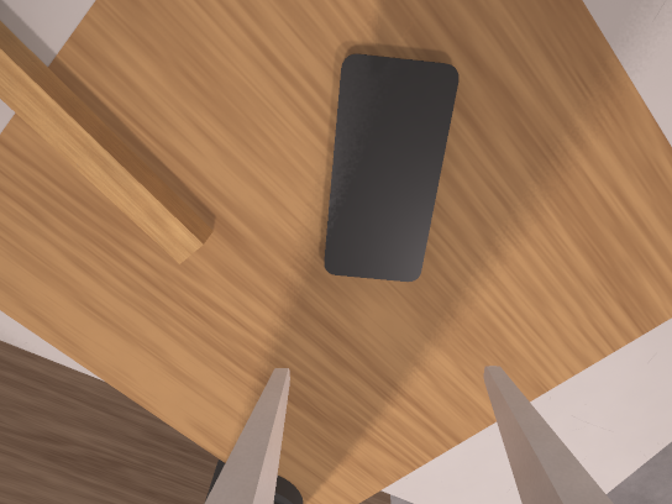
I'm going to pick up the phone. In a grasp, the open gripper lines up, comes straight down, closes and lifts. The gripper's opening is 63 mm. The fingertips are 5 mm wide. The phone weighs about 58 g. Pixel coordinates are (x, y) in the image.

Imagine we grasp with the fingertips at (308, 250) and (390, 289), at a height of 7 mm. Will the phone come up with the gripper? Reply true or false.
false
